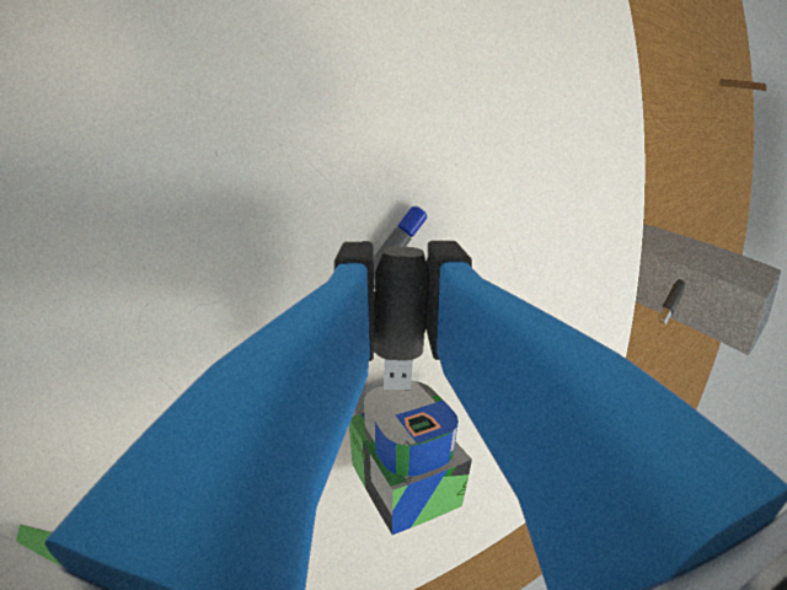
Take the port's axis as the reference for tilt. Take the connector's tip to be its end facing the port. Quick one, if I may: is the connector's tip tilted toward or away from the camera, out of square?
Away
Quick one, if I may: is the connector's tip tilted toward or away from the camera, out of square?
Away
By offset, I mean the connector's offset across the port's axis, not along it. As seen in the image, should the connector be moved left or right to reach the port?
Right
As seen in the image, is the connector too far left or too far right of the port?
Too far left
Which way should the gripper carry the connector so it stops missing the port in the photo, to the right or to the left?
It should carry it to the right.
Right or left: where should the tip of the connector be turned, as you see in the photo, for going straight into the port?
right
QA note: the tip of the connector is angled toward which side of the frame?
Left
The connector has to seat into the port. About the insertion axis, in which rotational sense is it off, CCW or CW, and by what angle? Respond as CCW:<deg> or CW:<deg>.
CW:24
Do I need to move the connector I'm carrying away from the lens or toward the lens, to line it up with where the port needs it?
I need to move it away from the lens.
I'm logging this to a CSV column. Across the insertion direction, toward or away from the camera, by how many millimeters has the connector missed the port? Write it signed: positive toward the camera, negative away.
7.7
